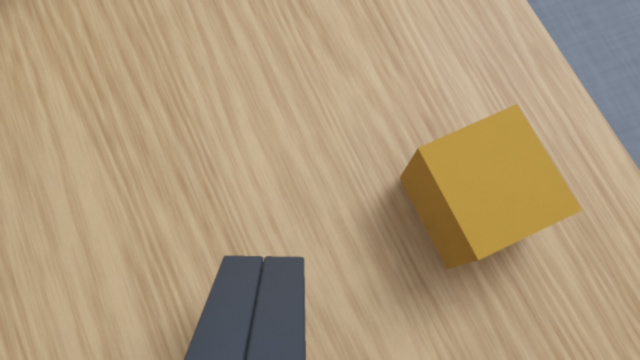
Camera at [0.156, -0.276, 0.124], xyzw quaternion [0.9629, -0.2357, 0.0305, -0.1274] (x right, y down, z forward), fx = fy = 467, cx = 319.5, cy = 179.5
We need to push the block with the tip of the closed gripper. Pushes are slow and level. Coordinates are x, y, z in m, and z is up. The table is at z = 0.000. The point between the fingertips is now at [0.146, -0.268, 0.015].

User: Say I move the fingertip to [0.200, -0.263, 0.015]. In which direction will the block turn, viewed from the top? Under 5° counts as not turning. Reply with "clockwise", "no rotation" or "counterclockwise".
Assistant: clockwise
